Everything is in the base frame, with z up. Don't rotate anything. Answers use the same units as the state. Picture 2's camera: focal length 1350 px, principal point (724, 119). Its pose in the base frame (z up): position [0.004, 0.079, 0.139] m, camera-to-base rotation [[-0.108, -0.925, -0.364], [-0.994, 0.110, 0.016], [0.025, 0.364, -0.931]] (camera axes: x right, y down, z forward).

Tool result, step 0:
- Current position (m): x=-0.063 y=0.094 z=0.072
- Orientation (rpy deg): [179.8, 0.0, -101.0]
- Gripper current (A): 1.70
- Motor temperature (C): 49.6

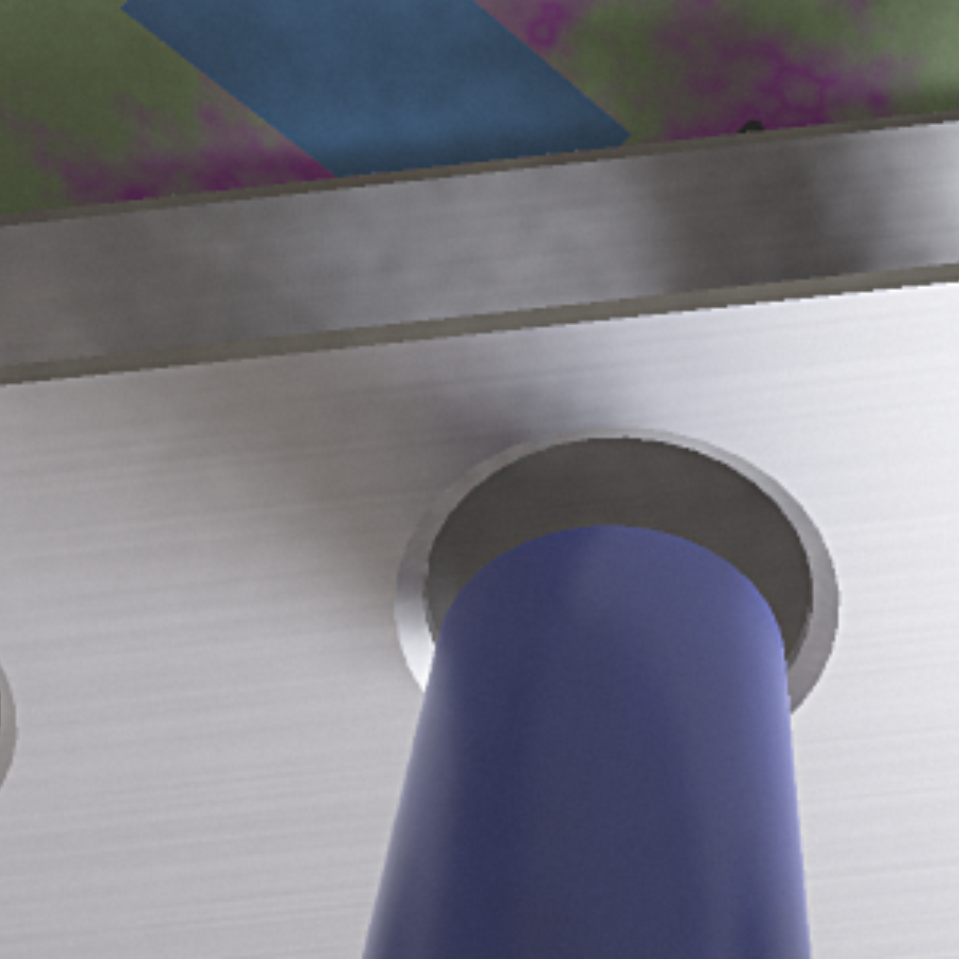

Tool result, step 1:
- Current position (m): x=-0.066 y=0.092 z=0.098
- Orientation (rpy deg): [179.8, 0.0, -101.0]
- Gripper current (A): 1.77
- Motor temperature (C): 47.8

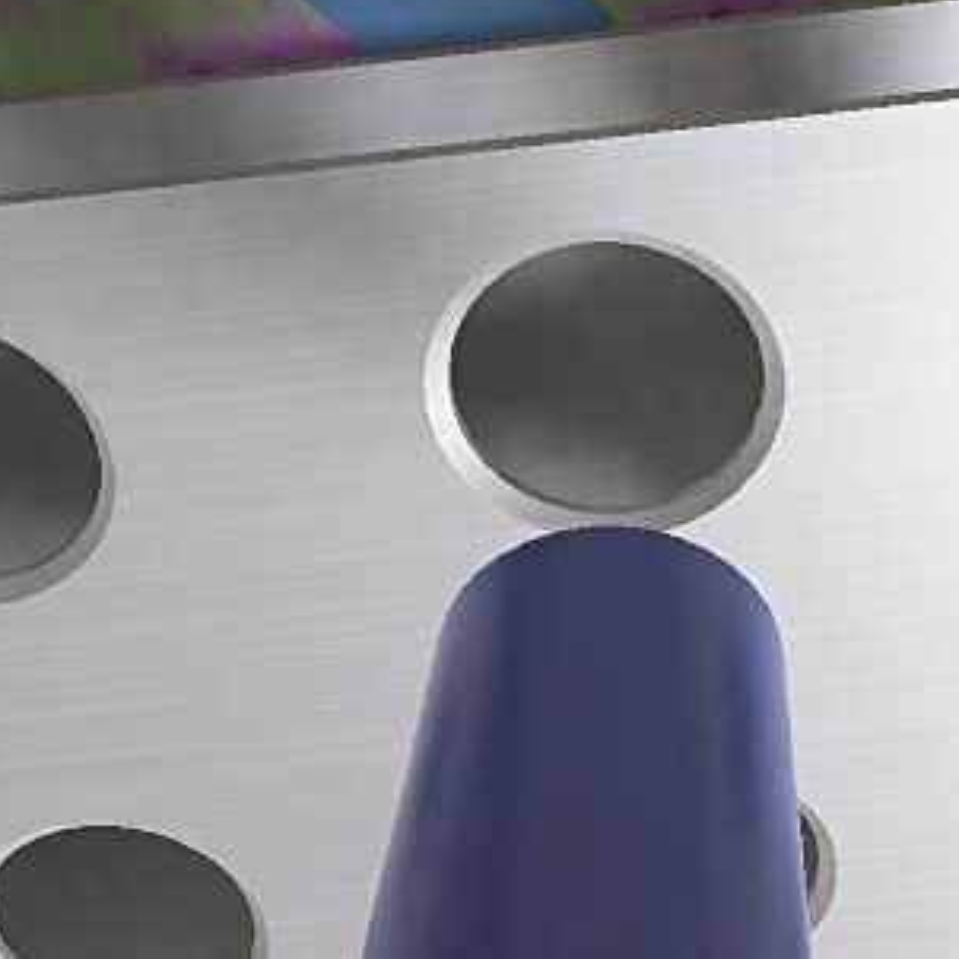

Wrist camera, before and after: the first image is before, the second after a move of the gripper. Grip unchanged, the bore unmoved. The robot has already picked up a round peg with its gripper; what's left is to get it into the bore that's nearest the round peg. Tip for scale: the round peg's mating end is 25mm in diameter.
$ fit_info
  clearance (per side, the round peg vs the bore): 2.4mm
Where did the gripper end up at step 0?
x=-0.063 y=0.094 z=0.072
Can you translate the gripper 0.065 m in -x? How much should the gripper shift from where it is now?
x=-0.065 y=0.000 z=0.000
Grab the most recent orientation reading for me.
[179.8, 0.0, -101.0]
